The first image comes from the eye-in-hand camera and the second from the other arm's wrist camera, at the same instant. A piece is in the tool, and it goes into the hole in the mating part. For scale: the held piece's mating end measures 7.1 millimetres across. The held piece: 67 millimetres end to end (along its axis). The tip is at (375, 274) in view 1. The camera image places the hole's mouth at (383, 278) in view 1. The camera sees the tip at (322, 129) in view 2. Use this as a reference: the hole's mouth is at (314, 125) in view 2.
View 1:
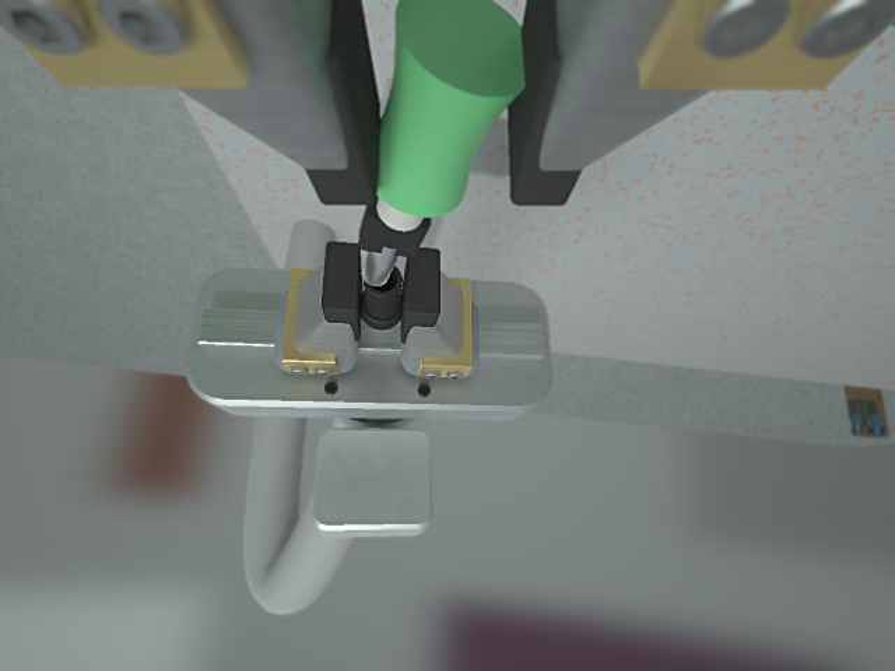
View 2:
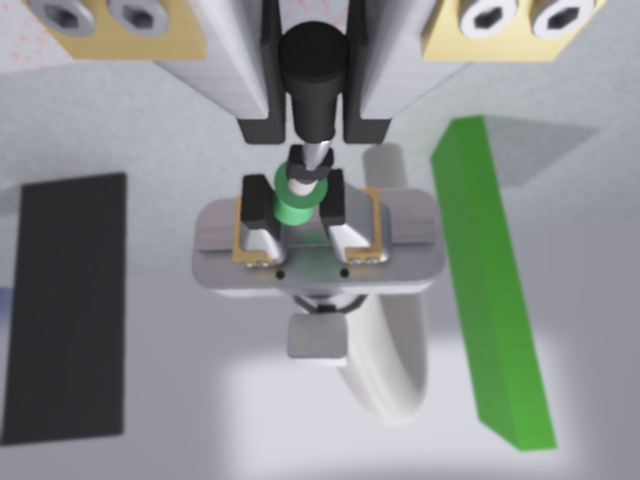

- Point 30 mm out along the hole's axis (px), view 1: (386, 217)
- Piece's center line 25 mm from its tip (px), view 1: (397, 219)
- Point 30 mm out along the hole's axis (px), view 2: (314, 177)
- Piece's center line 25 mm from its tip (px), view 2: (307, 167)
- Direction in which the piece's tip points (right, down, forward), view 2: [0.18, -0.14, -0.97]
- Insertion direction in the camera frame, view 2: [0.01, -0.22, -0.98]
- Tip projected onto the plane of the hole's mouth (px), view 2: (322, 125)
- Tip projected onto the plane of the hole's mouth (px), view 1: (375, 277)
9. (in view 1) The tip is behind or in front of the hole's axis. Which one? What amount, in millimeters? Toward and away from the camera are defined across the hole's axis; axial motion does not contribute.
0.2 mm behind
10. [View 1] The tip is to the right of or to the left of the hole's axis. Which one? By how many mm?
2.1 mm left
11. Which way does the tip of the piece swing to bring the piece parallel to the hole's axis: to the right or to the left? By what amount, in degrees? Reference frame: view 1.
10° right
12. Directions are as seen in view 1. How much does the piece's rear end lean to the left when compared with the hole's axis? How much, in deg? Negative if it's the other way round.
-10
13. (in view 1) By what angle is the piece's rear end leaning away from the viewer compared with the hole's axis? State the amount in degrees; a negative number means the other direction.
4
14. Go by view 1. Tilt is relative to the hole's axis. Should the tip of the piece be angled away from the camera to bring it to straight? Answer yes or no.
yes
